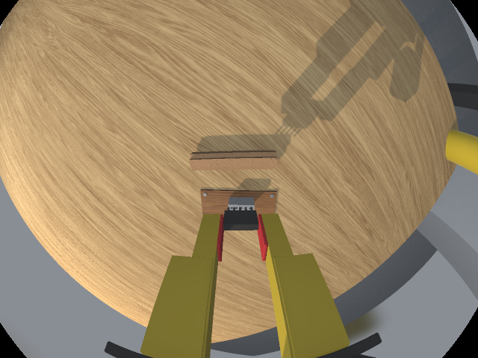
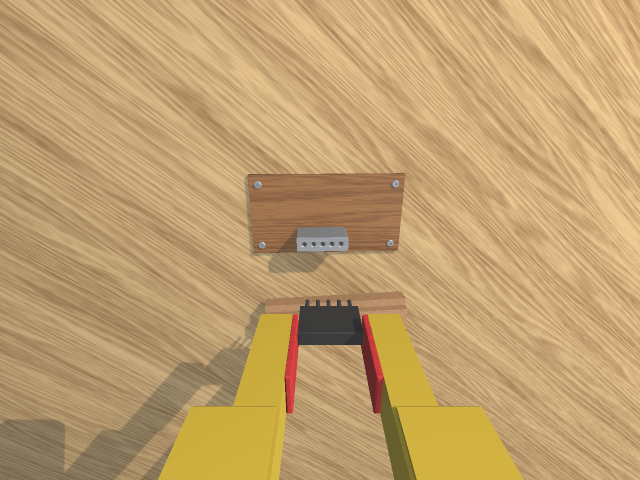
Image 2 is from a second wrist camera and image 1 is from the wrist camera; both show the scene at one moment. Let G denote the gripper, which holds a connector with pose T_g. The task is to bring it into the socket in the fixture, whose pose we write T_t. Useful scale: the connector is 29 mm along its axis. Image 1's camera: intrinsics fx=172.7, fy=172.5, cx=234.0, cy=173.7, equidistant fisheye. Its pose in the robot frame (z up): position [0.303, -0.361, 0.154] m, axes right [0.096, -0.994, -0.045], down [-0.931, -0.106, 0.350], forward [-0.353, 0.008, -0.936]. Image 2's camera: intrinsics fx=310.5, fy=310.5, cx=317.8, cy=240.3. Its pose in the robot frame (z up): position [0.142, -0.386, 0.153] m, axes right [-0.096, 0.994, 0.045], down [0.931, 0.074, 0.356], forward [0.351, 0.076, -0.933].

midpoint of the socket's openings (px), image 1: [241, 208]
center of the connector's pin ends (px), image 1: [240, 207]
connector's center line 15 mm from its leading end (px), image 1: [240, 217]
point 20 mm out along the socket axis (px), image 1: [241, 218]
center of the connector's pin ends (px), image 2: [328, 301]
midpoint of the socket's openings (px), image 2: [322, 244]
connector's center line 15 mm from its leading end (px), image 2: [329, 319]
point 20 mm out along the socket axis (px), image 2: [325, 259]
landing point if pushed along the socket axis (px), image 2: [324, 274]
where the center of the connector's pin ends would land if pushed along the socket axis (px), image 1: [240, 193]

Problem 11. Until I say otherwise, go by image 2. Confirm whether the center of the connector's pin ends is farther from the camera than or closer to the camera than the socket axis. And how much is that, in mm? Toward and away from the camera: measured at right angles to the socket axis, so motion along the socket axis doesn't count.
18.4 mm farther

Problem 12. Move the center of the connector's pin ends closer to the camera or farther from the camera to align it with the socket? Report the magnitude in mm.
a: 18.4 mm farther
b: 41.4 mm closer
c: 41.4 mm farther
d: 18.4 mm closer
d

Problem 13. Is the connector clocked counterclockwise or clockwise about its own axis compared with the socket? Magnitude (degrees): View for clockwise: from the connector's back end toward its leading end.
0.0 deg

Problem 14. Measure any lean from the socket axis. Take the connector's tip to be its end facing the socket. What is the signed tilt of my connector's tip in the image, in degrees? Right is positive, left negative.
2.5°

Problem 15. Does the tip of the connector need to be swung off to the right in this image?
No.
